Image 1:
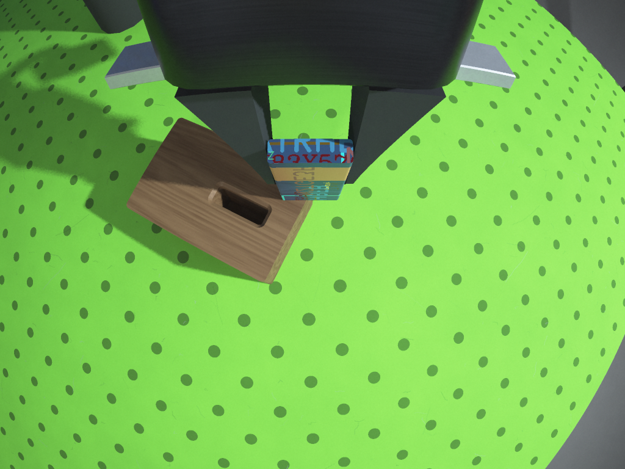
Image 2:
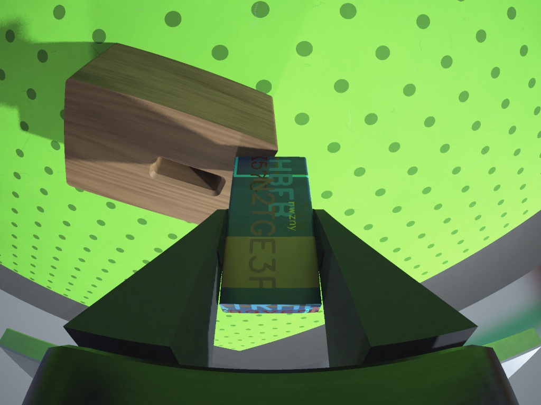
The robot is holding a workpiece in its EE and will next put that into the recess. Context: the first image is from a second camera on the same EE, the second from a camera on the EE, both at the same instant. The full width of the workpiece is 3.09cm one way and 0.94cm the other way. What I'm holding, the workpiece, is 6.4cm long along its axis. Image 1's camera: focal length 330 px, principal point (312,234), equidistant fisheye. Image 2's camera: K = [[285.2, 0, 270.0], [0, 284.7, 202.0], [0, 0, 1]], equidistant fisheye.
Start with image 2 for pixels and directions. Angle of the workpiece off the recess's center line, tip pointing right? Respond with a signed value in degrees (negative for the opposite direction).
1
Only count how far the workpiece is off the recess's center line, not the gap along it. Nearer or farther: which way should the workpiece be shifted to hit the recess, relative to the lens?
Farther
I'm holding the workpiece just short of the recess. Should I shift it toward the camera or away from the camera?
I should shift it away from the camera.
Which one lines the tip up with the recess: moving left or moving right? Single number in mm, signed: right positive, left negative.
-37
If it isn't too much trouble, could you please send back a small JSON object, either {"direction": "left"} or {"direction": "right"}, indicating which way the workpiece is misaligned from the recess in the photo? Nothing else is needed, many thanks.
{"direction": "right"}
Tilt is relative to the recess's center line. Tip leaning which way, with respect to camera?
Toward the camera.
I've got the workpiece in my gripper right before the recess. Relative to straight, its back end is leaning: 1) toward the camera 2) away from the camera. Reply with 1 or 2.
2
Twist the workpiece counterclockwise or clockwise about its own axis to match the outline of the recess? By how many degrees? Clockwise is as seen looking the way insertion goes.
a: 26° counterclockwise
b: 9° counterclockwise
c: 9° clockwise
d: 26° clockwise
d
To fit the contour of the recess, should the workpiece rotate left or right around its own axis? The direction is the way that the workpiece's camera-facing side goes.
Right
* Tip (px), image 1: (310,191)
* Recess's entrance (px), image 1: (239,204)
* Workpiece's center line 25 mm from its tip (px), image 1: (310,179)
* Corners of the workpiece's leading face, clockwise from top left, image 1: (282,183), (338,183), (338,200), (282,200)
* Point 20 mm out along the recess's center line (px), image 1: (232,193)
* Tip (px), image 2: (270,164)
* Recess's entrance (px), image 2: (186,177)
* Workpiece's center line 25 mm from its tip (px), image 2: (270,209)
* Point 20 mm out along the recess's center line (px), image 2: (178,209)
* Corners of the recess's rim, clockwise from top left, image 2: (156,158), (222,179), (215,194), (152,175)
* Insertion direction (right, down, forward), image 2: [-0.04, -0.73, 0.69]
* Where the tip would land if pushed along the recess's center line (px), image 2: (270,163)
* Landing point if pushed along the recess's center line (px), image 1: (310,192)
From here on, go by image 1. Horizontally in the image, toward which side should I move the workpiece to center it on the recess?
The left.
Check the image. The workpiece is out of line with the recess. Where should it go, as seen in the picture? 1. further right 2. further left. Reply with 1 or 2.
2
